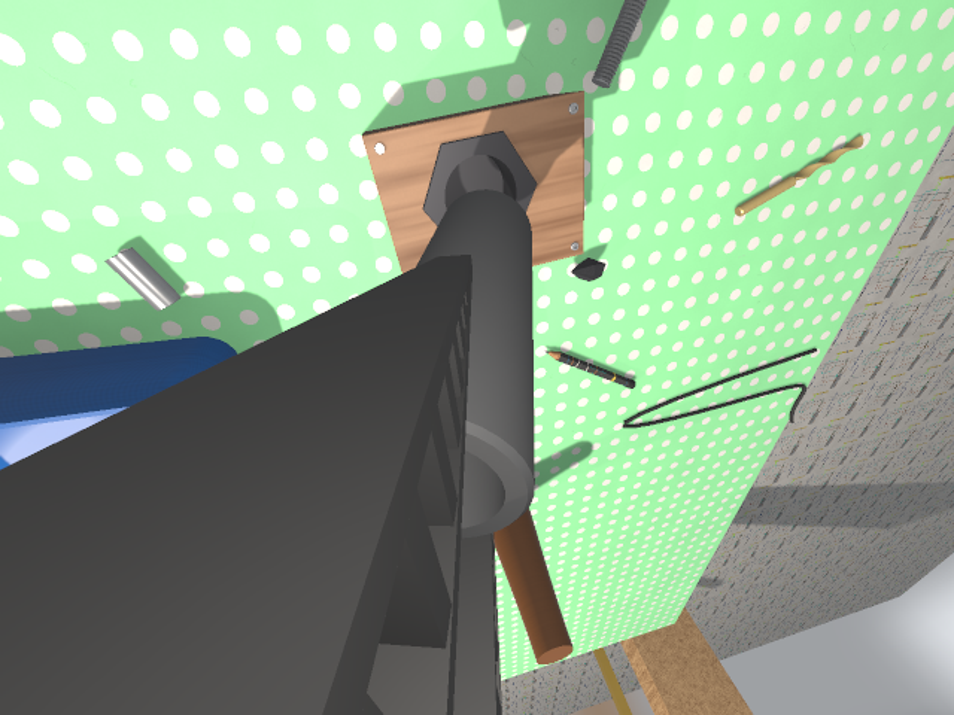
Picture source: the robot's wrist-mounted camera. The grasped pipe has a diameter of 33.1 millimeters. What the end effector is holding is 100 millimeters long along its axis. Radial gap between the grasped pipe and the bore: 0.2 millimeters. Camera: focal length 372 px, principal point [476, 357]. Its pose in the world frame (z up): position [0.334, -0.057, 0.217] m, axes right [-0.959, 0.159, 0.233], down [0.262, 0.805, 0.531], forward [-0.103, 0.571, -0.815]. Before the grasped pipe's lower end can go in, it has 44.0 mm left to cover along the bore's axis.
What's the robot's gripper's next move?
Swing the grasped pipe's rear end 20° right and 6° up in the image, pivoting on its tip. Shift the grasped pipe 9 mm right and 6 mm up in the image. Then guide it straight in.

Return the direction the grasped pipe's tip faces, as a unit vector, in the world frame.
[-0.35, -0.05, -0.94]

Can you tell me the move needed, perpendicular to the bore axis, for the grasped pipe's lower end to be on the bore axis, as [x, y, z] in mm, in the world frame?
[-10.3, -4.5, 0.0]

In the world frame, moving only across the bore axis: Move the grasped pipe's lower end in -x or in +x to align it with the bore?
-x

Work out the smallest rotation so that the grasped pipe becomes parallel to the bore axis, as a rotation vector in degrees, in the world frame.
[3, -20, 0]

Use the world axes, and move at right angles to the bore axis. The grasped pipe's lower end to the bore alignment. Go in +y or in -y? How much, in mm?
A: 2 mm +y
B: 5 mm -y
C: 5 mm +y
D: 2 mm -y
B
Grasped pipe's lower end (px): [485, 238]
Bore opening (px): [481, 196]
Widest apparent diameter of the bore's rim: 80 px
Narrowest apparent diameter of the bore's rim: 71 px
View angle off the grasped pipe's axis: 22°
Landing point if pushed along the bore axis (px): [461, 212]
